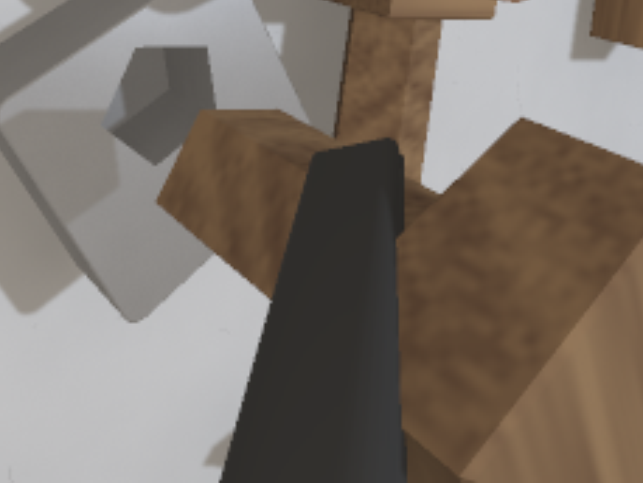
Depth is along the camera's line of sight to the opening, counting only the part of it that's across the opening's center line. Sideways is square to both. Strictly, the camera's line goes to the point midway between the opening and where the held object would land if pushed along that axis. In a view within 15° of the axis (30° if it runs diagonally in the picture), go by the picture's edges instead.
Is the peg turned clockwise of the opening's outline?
Yes.
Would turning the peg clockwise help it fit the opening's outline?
No.
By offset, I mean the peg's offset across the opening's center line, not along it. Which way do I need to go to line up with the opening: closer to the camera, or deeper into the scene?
Deeper into the scene.
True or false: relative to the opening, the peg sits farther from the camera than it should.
False
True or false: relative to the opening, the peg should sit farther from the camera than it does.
True
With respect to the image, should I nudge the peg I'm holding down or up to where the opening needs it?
up
